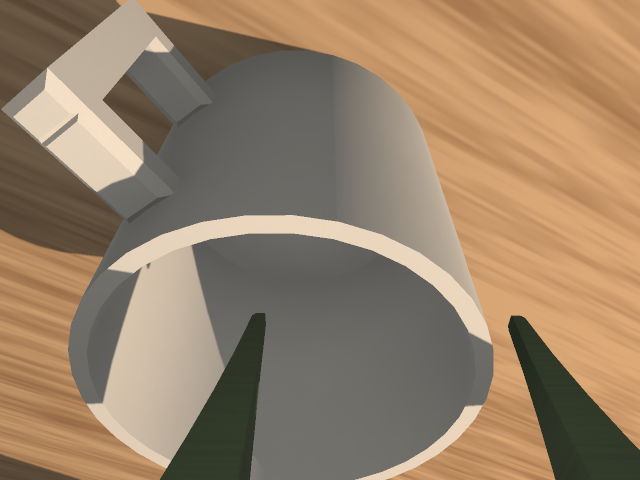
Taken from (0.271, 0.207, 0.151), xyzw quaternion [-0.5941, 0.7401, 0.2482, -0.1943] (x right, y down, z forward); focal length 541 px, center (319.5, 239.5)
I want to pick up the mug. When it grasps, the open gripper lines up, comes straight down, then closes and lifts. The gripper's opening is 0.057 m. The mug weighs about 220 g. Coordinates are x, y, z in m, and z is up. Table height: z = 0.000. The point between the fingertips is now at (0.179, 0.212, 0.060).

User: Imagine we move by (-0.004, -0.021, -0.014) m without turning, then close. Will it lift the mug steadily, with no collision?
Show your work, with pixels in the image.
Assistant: Open fingertips: (355, 275) and (580, 277)
Their height above the table: 0.046 m
Way in: clear.
The fingers overlap it by 0.035 m from their tips.
Width at the pads: 0.003 m
Once gripped, the pads press on it head-on.
Weight: about 220 g
Center of mass: (280, 230), 0.043 m horizontally from the middle of where it's gripped
The pads can hold that.
Answer: Yes

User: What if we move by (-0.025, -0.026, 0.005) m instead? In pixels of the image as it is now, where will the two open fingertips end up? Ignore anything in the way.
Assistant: (391, 389) and (622, 391)

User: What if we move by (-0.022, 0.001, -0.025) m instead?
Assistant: (290, 309) and (483, 311)

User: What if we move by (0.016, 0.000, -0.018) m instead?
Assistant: (253, 218) and (488, 220)

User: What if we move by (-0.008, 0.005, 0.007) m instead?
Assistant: (250, 367) and (495, 370)
